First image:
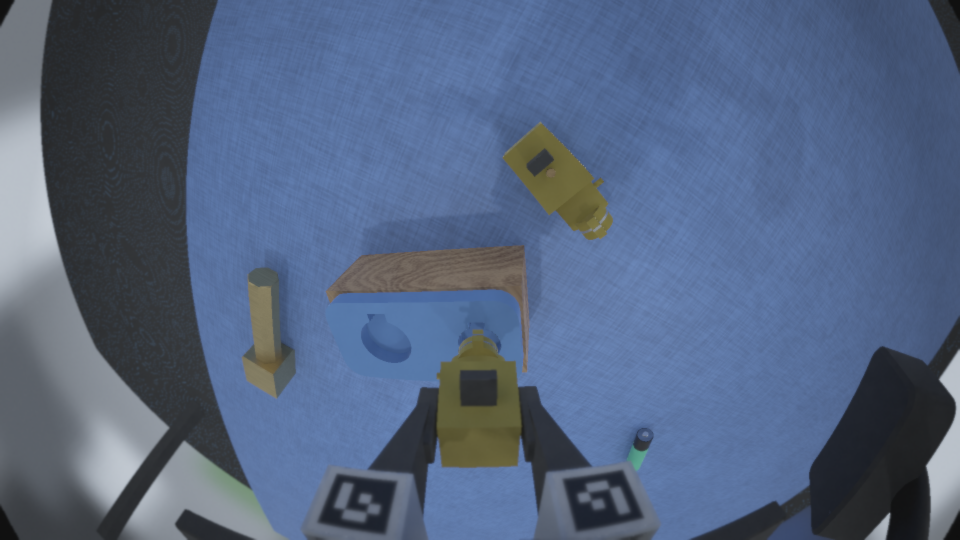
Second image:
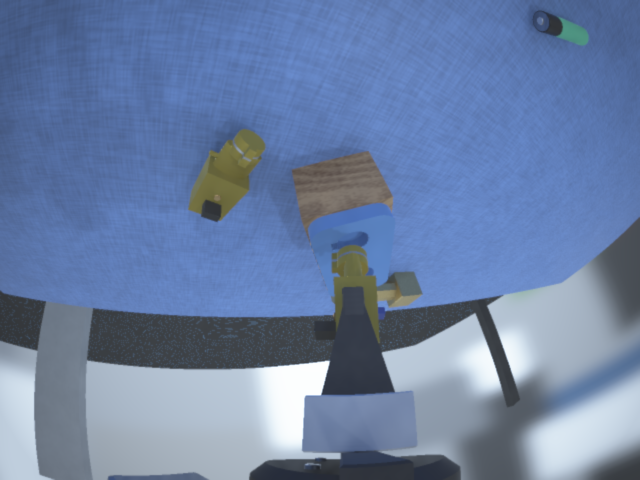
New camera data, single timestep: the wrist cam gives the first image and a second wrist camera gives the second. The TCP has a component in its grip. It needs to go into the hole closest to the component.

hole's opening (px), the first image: (479, 344)
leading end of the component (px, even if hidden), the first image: (478, 352)
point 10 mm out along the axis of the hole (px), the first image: (475, 360)
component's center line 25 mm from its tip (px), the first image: (478, 388)
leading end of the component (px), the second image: (351, 254)
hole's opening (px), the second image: (352, 242)
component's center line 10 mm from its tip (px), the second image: (352, 269)
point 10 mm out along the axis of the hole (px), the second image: (357, 257)
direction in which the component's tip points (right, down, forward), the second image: [0.03, -0.74, 0.67]
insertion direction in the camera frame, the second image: [-0.19, -0.81, 0.55]
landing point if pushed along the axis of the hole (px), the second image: (347, 242)
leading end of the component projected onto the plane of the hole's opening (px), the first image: (480, 339)
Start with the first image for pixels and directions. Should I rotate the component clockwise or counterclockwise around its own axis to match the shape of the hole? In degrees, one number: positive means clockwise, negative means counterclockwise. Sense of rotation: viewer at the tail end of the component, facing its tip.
-6
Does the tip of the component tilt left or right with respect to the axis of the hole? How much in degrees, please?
7° left
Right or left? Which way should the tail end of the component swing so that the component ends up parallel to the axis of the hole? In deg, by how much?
7° left
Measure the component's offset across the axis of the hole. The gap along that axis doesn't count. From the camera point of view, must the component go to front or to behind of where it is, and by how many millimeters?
To behind, 3 mm
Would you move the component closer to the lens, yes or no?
No
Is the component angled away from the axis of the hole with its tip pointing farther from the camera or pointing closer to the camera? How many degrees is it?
14° farther
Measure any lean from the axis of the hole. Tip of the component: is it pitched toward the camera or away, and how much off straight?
Away, 14°
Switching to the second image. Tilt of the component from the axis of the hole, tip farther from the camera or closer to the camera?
farther
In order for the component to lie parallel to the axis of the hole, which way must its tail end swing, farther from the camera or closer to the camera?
farther
